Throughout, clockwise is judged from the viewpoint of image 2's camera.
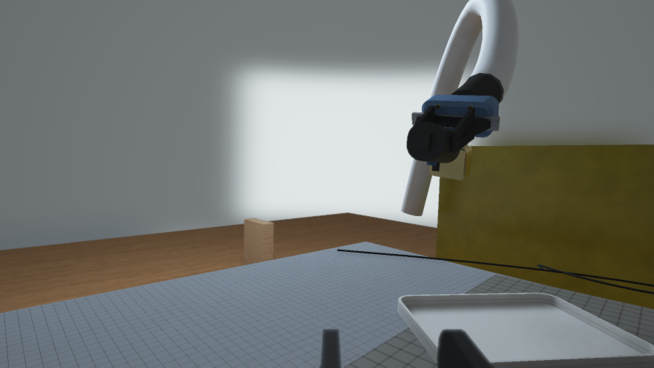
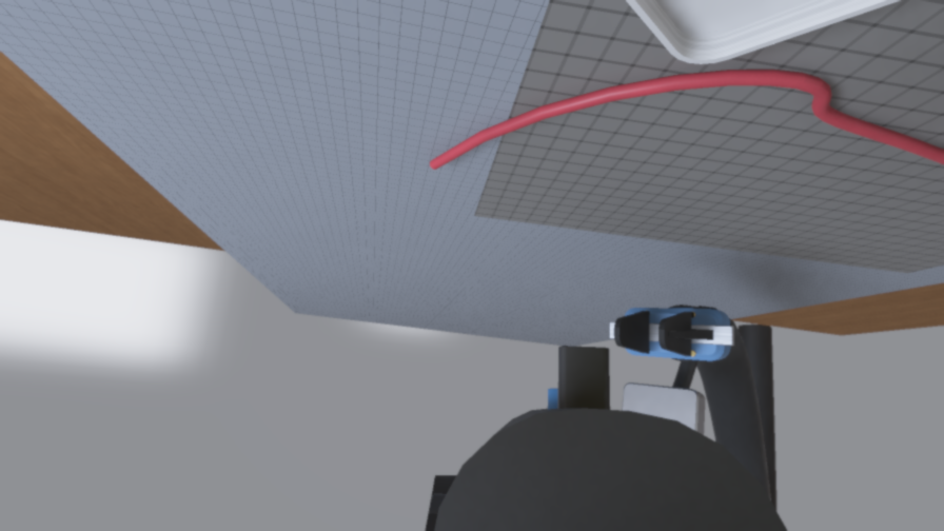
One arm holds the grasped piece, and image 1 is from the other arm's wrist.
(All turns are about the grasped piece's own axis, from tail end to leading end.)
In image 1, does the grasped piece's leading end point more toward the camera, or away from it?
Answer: Toward

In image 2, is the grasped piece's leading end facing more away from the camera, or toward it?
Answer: Away

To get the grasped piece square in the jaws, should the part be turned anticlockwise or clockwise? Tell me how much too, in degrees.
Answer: Anticlockwise, 3°
